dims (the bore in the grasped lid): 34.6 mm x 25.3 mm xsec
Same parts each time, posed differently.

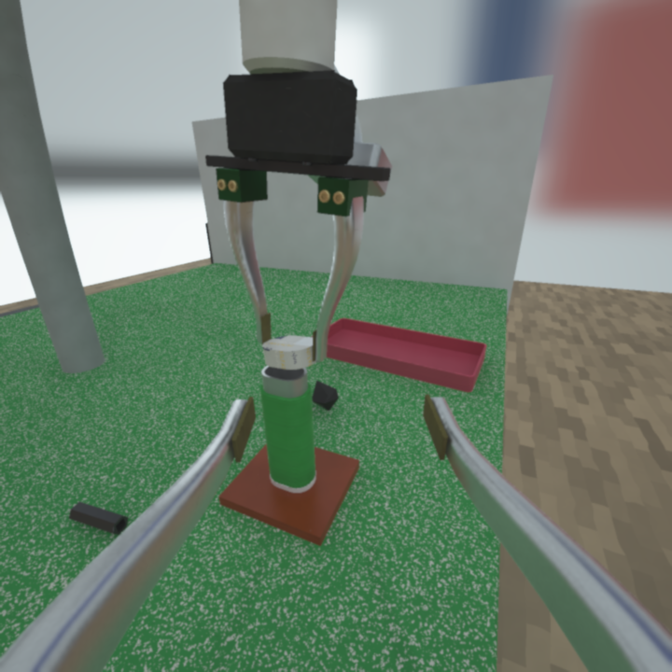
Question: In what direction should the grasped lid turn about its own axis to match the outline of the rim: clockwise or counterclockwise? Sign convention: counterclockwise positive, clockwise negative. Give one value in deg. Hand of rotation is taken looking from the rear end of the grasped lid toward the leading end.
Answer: +6
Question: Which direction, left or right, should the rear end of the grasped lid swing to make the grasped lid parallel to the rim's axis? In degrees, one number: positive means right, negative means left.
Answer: +4
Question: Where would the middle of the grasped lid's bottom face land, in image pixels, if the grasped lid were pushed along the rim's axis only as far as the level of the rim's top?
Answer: [292, 370]
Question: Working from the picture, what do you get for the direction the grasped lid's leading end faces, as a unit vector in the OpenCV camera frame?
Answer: [0.10, 0.95, 0.30]
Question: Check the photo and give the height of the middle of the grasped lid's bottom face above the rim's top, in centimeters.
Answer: 0.84 cm

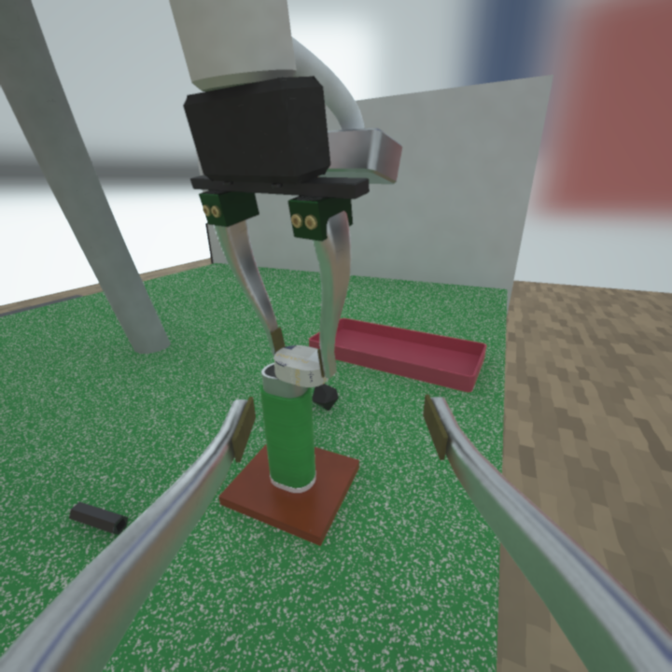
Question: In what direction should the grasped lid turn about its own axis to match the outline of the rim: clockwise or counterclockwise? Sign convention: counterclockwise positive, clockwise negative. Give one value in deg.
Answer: 0
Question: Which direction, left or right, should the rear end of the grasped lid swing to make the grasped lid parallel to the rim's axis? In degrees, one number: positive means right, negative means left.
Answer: -2
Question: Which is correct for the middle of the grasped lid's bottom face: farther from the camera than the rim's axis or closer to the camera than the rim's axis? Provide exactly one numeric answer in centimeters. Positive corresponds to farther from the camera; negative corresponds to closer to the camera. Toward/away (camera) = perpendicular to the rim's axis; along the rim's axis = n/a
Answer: -0.81
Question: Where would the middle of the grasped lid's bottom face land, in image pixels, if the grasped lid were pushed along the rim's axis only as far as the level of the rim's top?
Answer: [303, 375]
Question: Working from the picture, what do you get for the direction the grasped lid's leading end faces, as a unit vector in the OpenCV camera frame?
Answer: [-0.02, 0.89, 0.45]
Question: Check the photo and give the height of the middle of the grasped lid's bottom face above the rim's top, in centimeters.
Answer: 0.15 cm

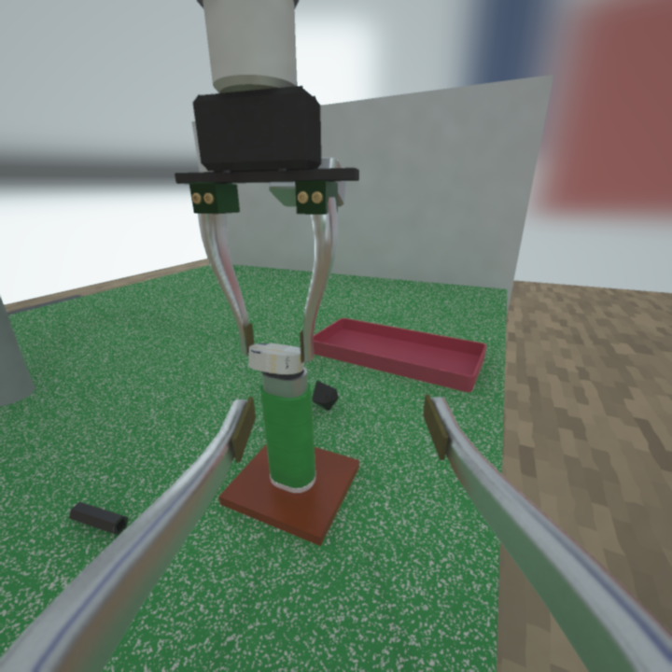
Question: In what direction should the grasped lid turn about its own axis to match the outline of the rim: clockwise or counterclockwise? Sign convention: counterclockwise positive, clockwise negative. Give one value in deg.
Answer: -8
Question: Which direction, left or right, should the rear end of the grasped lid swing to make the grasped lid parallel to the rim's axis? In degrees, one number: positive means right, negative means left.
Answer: -8
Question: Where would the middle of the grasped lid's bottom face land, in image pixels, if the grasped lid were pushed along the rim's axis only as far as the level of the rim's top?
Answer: [276, 371]
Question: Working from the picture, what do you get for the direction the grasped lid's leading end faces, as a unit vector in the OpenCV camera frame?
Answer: [-0.09, 0.98, 0.19]
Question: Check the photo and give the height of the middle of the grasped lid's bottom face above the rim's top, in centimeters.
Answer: 0.38 cm

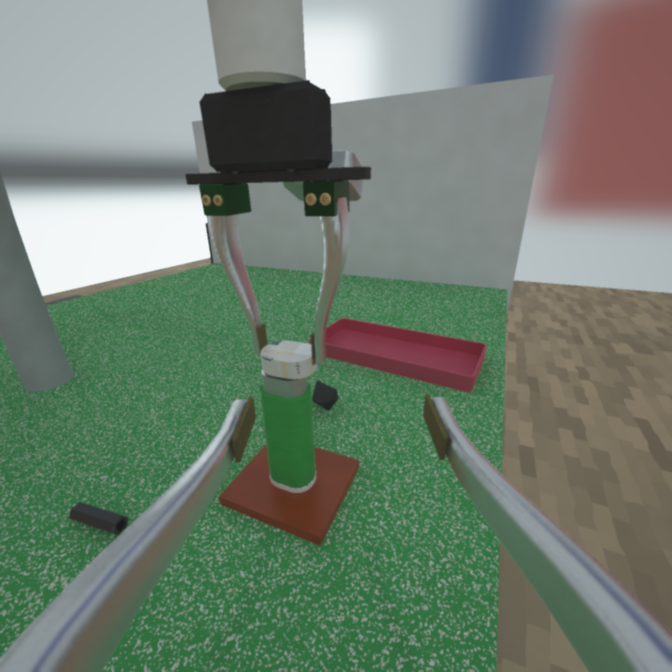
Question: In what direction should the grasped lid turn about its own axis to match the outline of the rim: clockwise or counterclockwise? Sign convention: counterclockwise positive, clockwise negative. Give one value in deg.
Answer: -4
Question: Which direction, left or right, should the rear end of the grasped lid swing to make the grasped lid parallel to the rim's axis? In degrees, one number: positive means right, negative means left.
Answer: +1
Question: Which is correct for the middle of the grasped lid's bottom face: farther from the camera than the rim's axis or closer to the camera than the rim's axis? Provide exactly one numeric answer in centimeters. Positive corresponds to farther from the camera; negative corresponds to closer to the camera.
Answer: -0.09
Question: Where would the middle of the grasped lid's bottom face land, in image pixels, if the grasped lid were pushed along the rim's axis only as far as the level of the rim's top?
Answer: [290, 371]
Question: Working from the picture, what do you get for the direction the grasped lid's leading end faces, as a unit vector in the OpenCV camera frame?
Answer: [0.03, 0.91, 0.42]
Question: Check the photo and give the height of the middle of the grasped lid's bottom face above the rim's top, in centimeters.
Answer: 0.33 cm

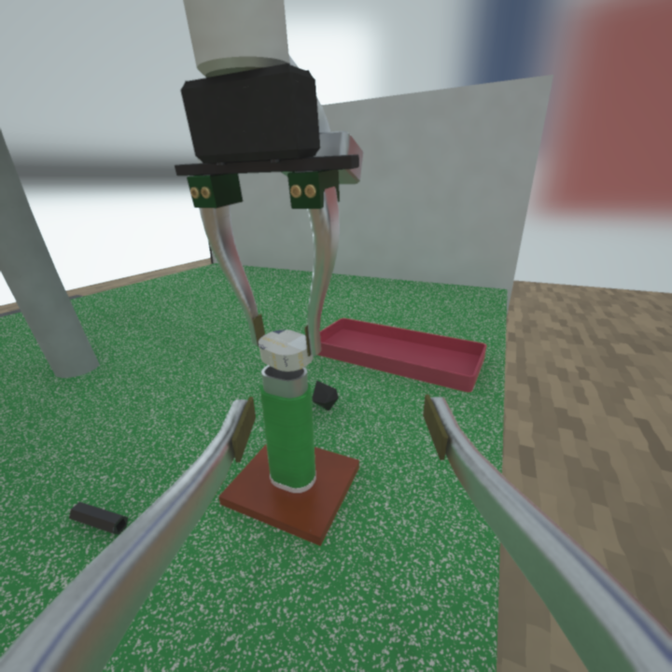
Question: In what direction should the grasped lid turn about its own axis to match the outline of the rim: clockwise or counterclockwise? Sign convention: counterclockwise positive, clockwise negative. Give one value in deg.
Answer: +15
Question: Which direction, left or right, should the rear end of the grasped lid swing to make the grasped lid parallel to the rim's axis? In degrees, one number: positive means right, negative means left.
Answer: +3
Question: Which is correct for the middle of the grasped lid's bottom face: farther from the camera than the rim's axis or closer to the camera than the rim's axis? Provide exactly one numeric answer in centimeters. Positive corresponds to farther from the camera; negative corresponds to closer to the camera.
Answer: +0.37
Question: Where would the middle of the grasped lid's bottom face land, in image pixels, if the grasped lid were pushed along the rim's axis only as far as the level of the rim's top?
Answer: [287, 368]
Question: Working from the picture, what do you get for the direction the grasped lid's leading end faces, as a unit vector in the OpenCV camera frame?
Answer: [0.06, 0.87, 0.48]
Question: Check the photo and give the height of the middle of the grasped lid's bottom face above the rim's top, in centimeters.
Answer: 0.89 cm

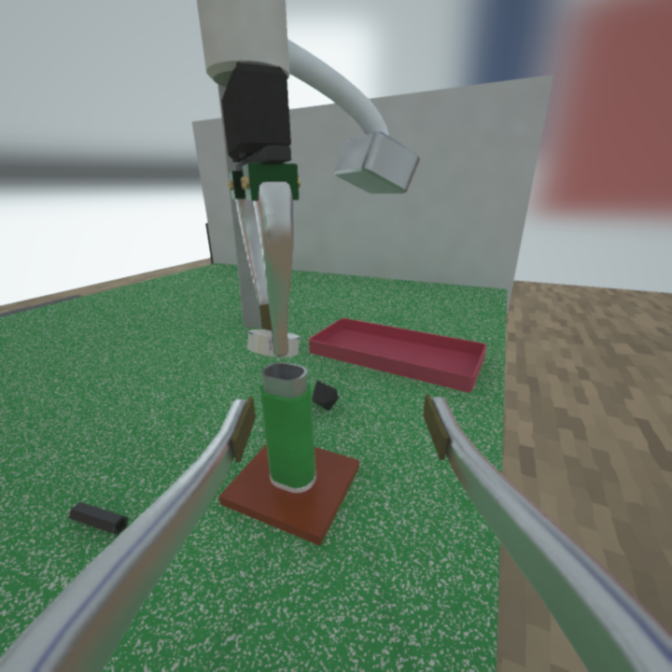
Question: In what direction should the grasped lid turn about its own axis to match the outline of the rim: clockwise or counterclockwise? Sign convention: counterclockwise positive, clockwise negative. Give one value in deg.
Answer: +19
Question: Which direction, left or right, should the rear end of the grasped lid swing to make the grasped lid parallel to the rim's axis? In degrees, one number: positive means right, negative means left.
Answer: -10
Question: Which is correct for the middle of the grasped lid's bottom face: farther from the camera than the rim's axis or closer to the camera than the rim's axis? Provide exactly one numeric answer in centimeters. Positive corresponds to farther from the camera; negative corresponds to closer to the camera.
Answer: +1.02
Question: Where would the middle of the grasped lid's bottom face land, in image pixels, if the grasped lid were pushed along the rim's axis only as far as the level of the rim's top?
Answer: [274, 365]
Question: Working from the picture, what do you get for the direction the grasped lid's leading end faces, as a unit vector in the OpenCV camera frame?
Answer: [-0.10, 0.99, 0.13]
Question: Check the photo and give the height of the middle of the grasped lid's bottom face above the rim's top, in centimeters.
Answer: 1.16 cm

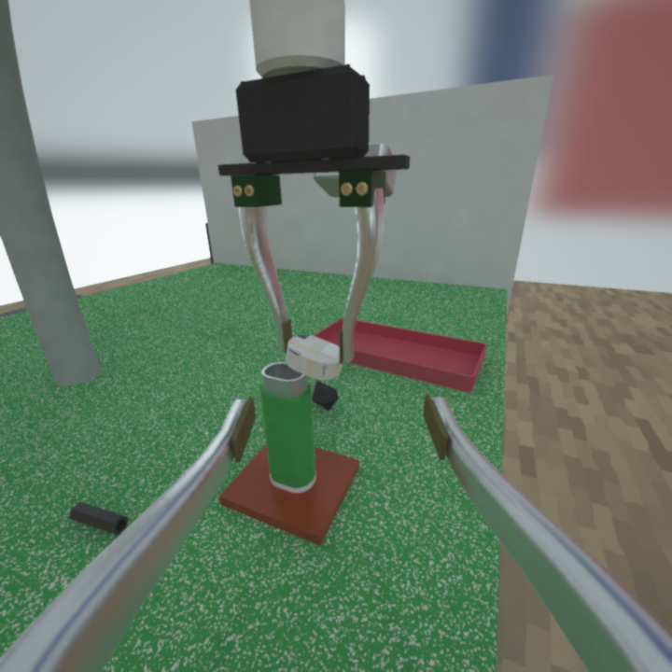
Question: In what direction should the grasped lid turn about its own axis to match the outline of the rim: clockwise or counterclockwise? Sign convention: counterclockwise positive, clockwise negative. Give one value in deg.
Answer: 0
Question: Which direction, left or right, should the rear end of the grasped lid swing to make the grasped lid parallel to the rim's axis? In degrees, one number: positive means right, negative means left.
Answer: -12
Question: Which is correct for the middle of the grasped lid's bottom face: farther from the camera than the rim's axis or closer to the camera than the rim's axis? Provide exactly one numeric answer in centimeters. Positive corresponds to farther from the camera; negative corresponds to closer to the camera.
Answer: -0.82
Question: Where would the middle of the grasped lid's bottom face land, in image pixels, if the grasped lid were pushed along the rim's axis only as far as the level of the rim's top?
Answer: [313, 374]
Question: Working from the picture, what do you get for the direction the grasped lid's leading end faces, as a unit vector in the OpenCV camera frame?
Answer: [-0.20, 0.87, 0.45]
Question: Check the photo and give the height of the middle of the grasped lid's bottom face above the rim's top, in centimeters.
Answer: 0.78 cm

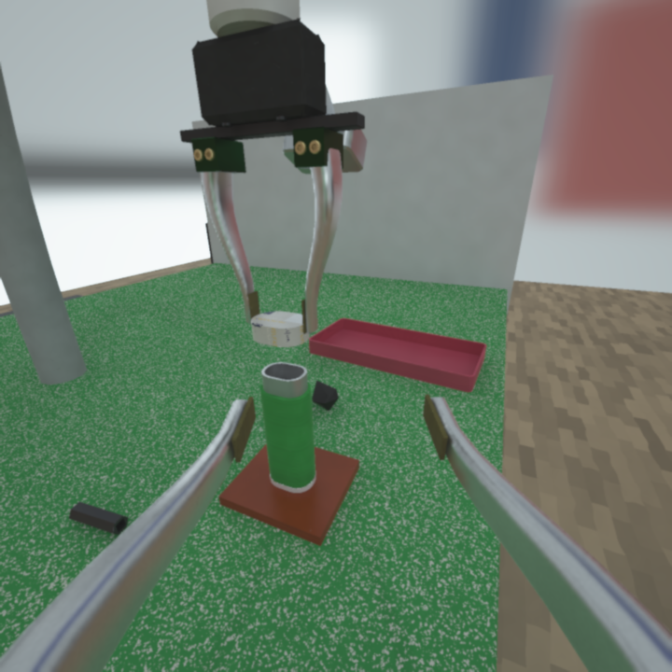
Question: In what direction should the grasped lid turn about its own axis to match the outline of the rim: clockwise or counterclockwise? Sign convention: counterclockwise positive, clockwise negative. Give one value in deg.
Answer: 0
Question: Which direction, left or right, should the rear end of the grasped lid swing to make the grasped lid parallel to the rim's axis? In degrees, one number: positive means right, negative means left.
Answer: 0
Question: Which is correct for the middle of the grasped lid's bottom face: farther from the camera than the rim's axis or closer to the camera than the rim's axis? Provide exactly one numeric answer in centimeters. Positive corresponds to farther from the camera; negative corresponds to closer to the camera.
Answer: 0.00
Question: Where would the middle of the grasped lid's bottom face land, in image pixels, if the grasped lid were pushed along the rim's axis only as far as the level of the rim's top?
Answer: [284, 371]
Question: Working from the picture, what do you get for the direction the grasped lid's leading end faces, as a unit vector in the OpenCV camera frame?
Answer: [0.01, 0.92, 0.39]
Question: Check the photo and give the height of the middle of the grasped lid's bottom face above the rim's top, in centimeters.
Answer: 2.64 cm
